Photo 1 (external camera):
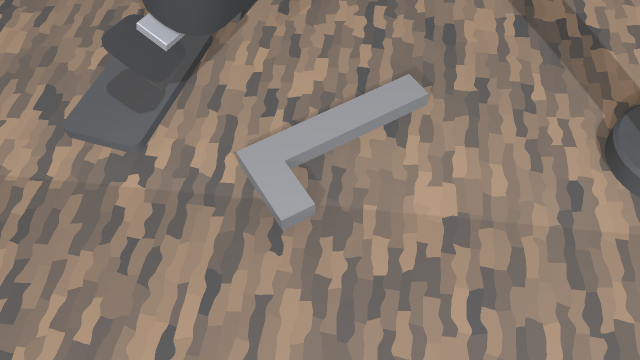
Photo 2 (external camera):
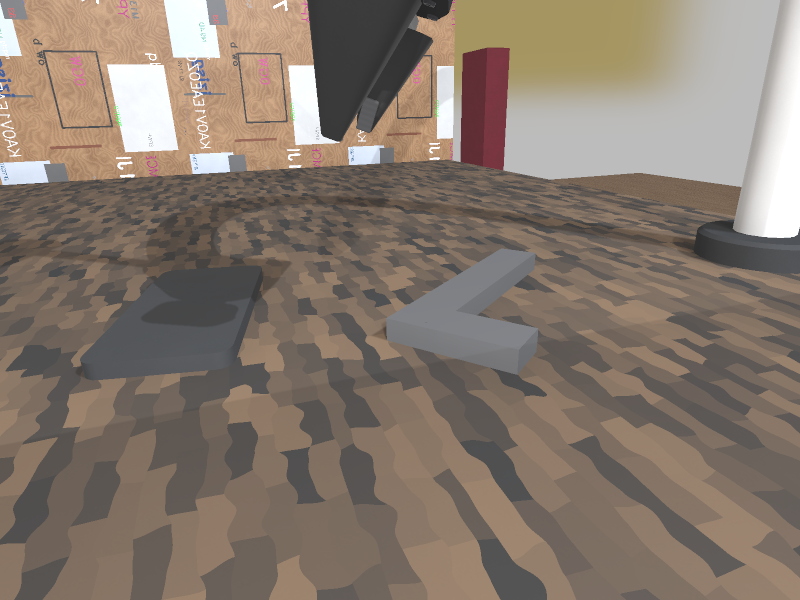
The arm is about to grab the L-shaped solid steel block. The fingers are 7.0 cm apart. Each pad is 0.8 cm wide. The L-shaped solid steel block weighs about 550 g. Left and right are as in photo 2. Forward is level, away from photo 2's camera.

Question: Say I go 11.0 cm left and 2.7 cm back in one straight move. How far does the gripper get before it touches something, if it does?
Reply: All the way
